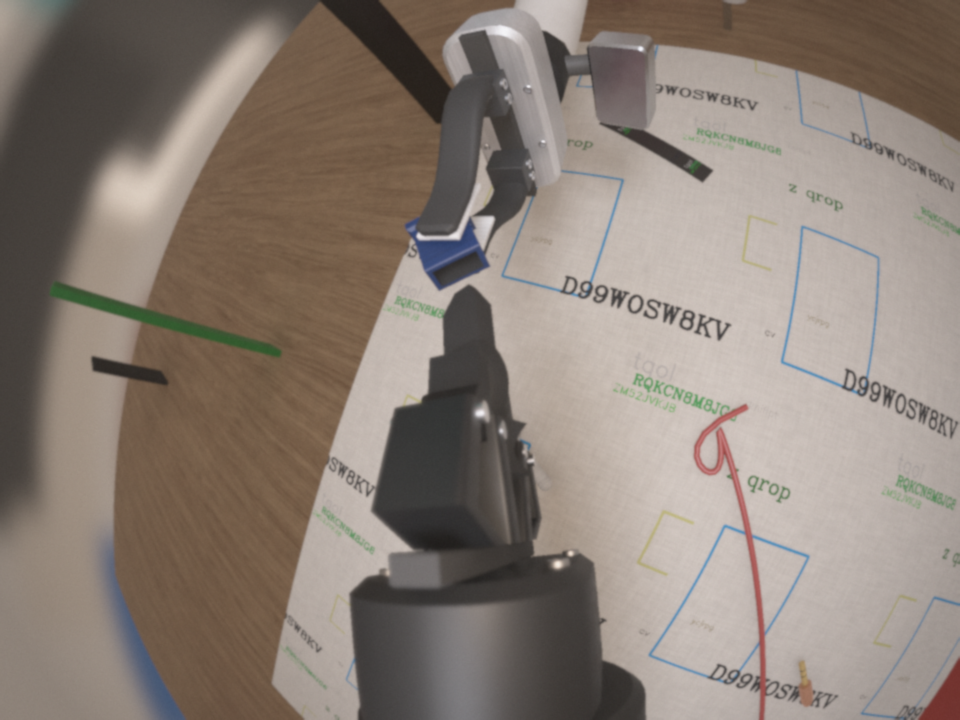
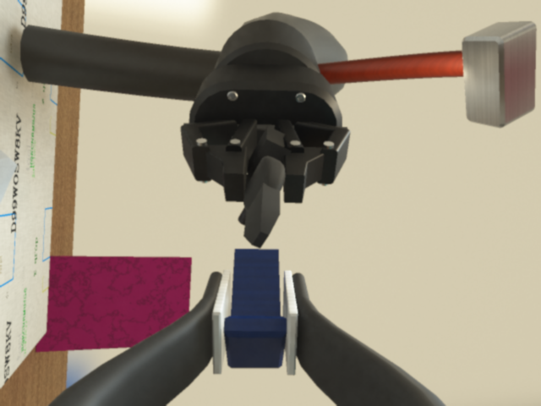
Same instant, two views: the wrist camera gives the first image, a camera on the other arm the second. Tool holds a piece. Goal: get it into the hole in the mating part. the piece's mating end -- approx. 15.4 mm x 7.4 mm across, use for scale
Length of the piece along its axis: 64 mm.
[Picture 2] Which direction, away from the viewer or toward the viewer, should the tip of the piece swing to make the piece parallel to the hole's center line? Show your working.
Tip at (260, 240)
50 mm back along its center line: (265, 169)
If it were straight, that would be at (261, 147)
The difference has a component of 19.7 px away from the viewer
At about 1.69 px/mm, that's 19.7 / 1.69 = 11.7 mm
Its back end leans asin(11.7 / 50) = 14° that way, so its tip points toward the viewer
Answer: away

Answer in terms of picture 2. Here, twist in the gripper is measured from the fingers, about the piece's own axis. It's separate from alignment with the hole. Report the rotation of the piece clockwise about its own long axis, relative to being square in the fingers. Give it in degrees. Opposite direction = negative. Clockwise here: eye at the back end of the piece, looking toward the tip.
-26

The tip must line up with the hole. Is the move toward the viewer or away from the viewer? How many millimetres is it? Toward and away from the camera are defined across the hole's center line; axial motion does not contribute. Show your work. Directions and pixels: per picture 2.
Picture 2: tip at (260, 240), hole at (256, 267)
Picture 1: tip at (465, 290), hole at (458, 269)
Let g be the gap along the axis, d the offset away from picture 2's camera, and s the offset to the right in picture 2
s ≈ 1.3 mm
In picture 2 it looks 9.3 mm out along the axis: 0.84 g - 0.54 d = 9.3
In picture 1 it looks -0.7 mm across the axis (right is positive): -0.99 d - 0.11 s = -0.7
Solving: g = 11.4 mm, d = 0.6 mm
Answer: 0.6 mm toward

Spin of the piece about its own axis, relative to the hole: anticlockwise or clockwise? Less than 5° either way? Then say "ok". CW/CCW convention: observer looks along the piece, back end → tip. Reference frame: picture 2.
anticlockwise

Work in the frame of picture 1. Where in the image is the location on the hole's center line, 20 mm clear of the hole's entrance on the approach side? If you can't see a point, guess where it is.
(475, 310)

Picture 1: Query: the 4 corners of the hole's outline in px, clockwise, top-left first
(431, 272), (476, 250), (484, 266), (442, 286)

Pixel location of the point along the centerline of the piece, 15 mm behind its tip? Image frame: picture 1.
(467, 327)

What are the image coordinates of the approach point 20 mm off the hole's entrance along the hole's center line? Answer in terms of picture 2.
(257, 220)

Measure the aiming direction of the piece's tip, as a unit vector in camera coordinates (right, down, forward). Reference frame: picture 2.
[-0.02, 0.56, -0.83]

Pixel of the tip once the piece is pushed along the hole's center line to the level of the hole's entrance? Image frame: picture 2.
(260, 268)

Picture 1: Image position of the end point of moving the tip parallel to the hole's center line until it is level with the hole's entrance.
(455, 267)

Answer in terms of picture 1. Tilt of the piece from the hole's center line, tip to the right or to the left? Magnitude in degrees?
14° right

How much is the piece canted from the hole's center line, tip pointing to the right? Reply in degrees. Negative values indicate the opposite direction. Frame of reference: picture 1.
14
